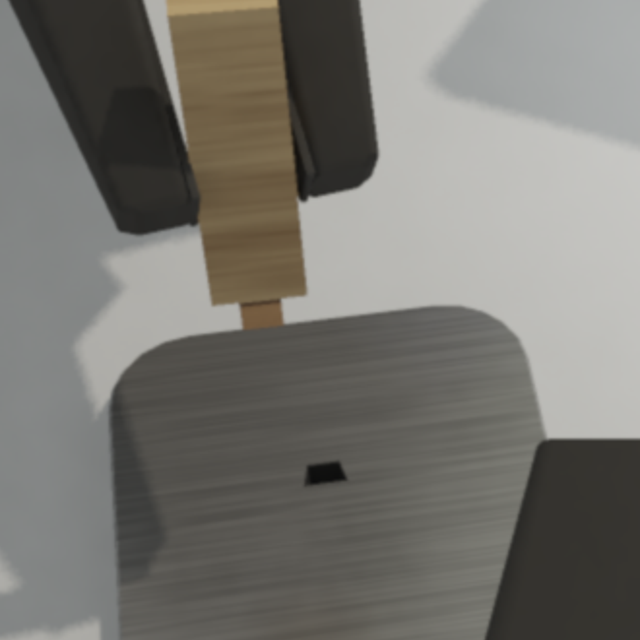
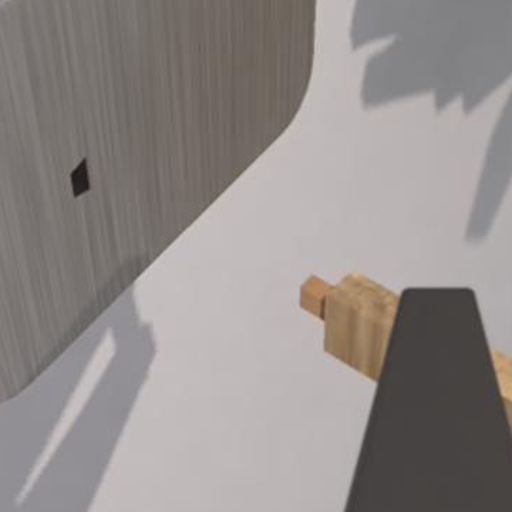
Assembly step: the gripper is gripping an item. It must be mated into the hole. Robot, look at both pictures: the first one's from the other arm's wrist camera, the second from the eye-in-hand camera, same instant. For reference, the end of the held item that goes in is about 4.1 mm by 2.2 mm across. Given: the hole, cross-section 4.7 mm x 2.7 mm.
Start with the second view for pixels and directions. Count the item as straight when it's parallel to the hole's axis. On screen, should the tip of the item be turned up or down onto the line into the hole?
down
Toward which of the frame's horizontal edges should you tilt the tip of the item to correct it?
Toward the bottom edge
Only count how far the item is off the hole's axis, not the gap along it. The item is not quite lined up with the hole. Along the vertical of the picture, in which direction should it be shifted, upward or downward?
Upward
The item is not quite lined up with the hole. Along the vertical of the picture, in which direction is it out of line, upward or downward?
Downward
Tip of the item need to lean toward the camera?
Yes
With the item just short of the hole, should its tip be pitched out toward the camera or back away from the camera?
Out toward the camera
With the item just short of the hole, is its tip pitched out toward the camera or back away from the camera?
Back away from the camera
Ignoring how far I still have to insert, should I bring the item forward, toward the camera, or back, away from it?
I should bring it forward.
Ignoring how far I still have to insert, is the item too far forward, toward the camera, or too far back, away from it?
It's too far back.
